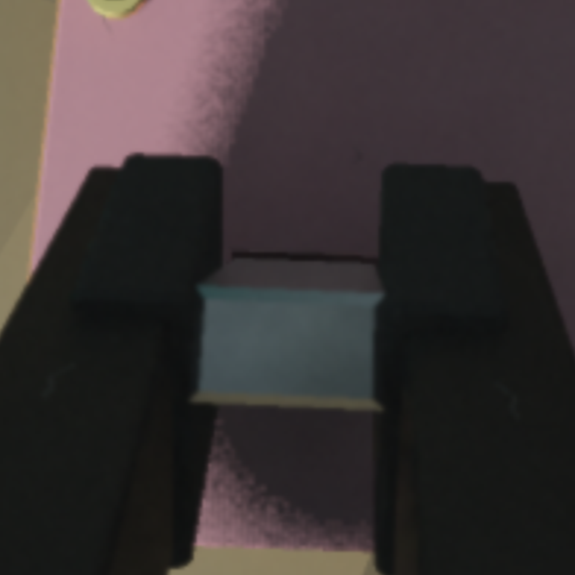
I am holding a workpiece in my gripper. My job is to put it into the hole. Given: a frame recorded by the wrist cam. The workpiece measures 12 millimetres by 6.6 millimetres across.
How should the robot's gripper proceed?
It's lined up and straight, so push it straight in.
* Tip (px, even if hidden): (303, 301)
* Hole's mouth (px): (303, 301)

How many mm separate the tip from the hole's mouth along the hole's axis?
Hard to tell from nearly end-on: probably 0 to 11 mm. A look from the side would help.
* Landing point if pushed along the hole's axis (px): (303, 297)
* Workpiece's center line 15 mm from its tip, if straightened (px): (303, 322)
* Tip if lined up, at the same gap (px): (303, 305)
